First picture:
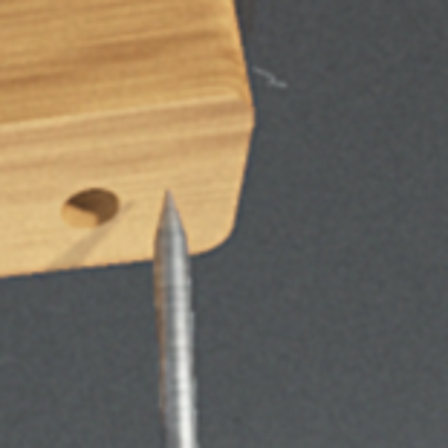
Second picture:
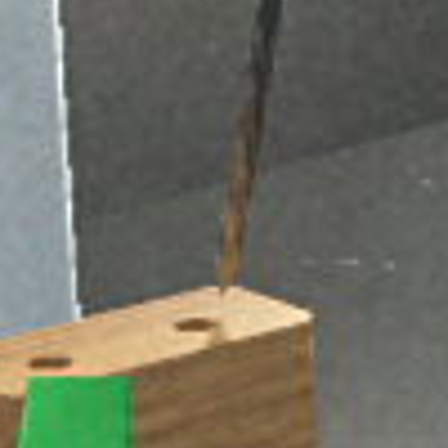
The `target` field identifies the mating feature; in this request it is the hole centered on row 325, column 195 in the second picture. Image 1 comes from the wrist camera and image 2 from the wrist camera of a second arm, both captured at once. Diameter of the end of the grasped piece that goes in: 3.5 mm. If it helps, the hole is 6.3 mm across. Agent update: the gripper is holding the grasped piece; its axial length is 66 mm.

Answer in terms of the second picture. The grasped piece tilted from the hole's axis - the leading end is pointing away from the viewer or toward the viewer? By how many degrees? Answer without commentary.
Away, 19°
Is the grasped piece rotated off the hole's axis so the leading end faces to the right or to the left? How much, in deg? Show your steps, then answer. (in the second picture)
Leading end at [221, 294]
30 mm back along its center line: [252, 114]
If it were straight, that would be at [212, 88]
The difference has a component of 37.9 px to the right
At about 7.3 px/mm, that's 37.9 / 7.3 = 5.2 mm
Its back end leans asin(5.2 / 30) = 10° that way, so its leading end points to the left
=> Left, 10°
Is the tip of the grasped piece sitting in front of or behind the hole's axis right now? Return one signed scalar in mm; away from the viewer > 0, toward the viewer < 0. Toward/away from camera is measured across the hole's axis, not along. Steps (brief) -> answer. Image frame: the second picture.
The second picture: leading end at [221, 294], hole at [195, 325]
The first picture: leading end at [168, 190], hole at [90, 208]
Let g be the gap along the axis, d the offset away from the second picture's camera, and s the offset to the right in the second picture
s ≈ 4.0 mm
In the second picture it looks 4.1 mm out along the axis: 0.95 g + 0.3 d = 4.1
In the first picture it looks -0.3 mm out along the axis: 0.77 g - 0.48 d + 0.42 s = -0.3
Solving: g = 2.0 mm, d = 7.3 mm
=> 7.3
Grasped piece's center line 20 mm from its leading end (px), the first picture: [176, 386]
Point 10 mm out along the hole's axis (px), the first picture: [99, 286]
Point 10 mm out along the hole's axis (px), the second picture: [191, 256]
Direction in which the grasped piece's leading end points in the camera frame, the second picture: [-0.12, 0.81, 0.57]
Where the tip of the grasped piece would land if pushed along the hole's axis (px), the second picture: [222, 308]
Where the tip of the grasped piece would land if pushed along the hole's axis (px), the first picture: [165, 174]
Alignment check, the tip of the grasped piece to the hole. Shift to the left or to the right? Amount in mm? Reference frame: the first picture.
Left, 7.9 mm
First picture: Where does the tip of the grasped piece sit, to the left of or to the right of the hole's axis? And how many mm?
Right, 7.9 mm
